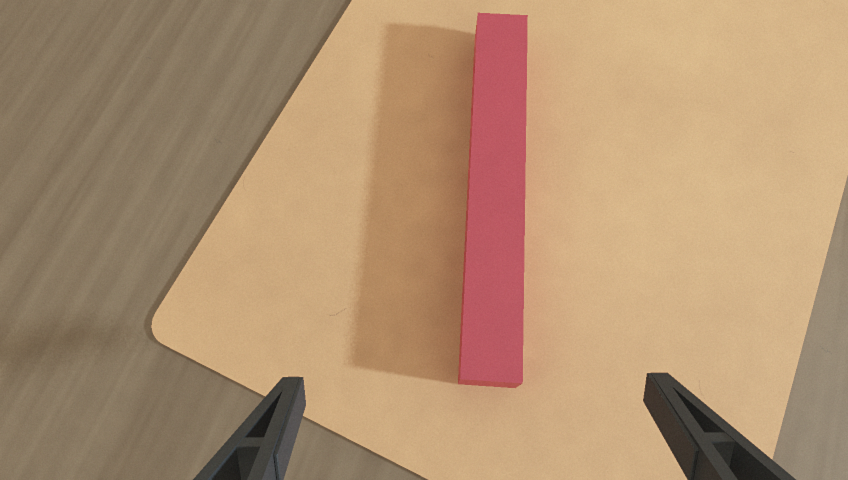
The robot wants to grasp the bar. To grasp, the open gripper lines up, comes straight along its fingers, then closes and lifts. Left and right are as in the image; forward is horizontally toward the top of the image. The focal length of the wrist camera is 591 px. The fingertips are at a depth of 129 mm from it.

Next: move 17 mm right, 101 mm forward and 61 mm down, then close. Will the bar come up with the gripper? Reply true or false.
true
